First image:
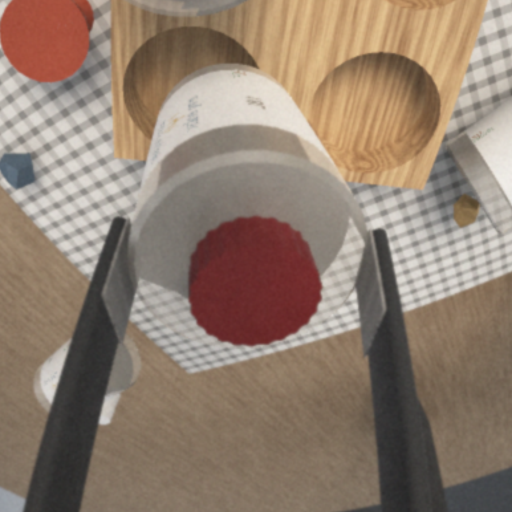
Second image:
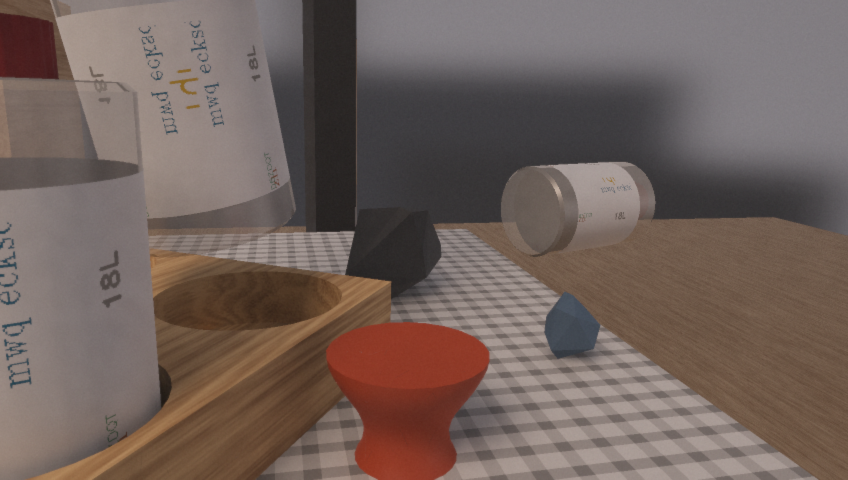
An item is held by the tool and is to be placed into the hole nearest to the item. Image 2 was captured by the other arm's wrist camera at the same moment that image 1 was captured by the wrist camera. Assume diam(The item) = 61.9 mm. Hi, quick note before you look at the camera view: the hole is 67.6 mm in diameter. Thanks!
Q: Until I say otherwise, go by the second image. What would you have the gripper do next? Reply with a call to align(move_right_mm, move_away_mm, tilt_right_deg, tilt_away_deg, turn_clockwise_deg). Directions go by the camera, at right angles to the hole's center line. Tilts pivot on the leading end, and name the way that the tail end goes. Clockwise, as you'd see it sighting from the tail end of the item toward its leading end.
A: align(11.3, -15.3, 10, 5, 0)
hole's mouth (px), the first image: x=192, y=94
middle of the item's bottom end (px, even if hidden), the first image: x=228, y=132
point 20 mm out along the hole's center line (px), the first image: x=187, y=114
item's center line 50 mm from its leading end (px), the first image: x=236, y=184
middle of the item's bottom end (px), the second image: x=214, y=227
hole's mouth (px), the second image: x=249, y=296
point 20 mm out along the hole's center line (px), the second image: x=247, y=243
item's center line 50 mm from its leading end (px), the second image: x=181, y=92
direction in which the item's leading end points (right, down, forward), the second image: [0.11, 0.93, 0.35]
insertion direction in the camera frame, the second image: [-0.03, 0.97, 0.23]
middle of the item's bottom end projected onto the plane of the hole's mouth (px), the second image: x=217, y=286
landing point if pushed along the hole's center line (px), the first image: x=230, y=108

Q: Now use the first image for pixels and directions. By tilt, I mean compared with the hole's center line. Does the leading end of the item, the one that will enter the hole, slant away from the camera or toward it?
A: away

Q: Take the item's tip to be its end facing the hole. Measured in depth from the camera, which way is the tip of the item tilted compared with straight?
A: Away from the camera

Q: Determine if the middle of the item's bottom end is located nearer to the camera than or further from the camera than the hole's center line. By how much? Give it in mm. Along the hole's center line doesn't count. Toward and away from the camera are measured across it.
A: further, 3.7 mm

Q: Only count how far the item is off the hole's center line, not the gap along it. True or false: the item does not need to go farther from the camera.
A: True
